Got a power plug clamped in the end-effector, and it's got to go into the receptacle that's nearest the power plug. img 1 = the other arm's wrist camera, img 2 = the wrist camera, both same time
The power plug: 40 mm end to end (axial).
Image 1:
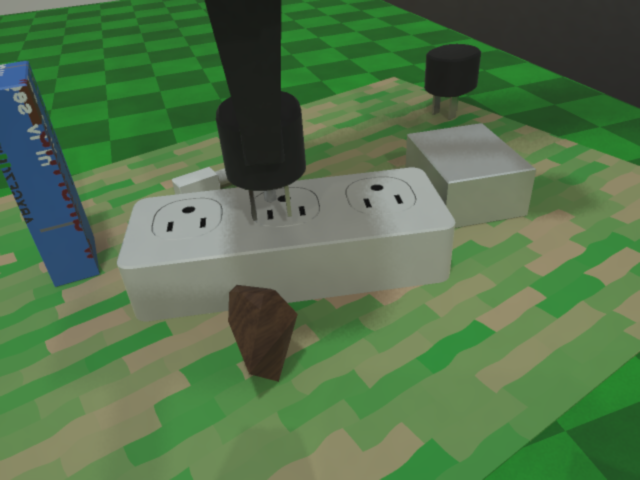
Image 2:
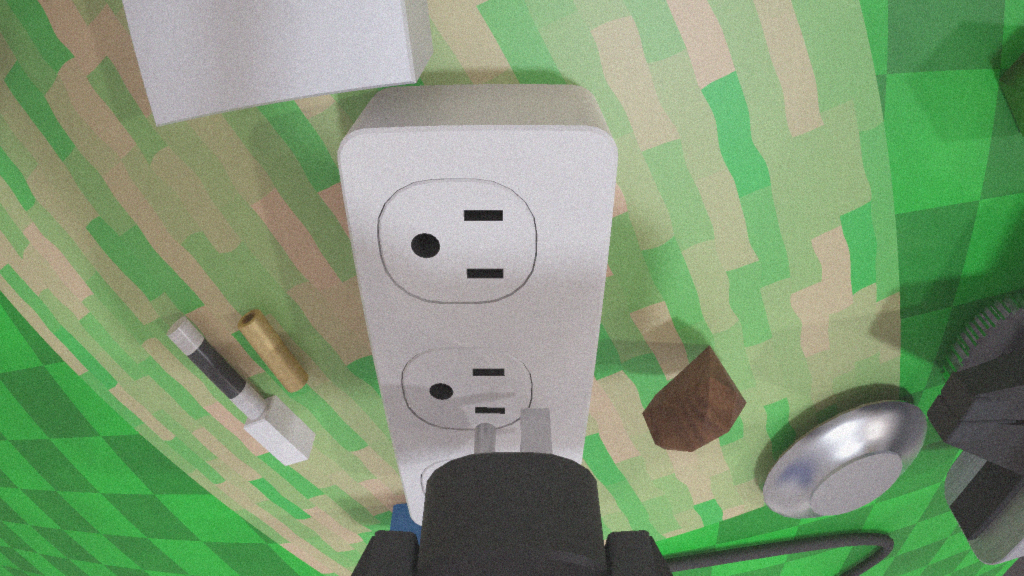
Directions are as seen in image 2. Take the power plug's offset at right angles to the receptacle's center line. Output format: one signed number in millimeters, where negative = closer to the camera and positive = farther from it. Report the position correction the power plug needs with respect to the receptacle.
-5

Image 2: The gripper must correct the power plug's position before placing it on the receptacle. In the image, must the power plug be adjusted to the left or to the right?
To the left
